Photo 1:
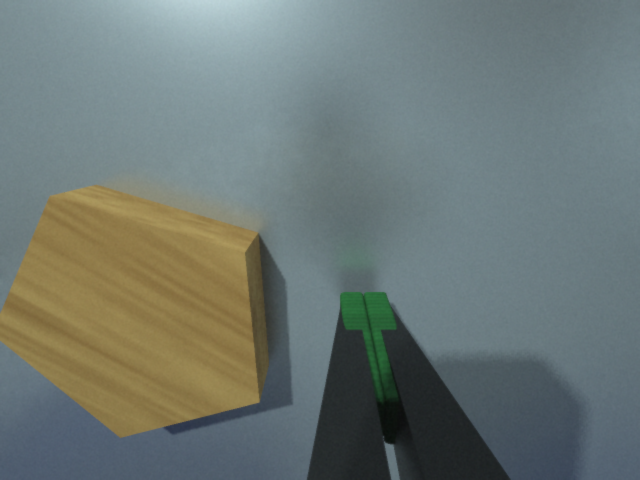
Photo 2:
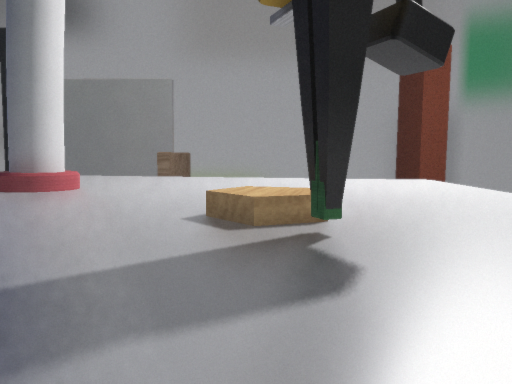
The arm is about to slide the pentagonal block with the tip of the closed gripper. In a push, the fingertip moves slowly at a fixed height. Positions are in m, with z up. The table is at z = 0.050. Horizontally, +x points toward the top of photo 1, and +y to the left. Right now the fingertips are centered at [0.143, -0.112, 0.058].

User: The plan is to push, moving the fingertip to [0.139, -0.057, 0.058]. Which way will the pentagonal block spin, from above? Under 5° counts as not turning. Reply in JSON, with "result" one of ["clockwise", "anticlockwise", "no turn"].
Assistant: {"result": "no turn"}

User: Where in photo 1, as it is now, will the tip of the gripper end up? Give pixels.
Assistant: [186, 316]

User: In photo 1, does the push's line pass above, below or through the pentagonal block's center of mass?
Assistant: Through it
